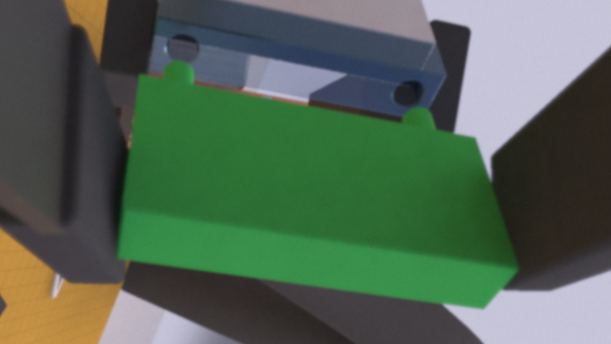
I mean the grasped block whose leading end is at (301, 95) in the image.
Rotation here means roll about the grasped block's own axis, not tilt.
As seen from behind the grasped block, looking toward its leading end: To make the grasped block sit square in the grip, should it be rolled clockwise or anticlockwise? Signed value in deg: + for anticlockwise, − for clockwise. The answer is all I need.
+12
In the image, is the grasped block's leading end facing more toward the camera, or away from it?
Away
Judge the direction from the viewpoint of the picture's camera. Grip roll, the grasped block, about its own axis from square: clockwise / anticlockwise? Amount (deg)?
12° clockwise
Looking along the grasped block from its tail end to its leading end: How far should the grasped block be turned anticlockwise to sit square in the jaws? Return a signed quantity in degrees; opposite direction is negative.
+12
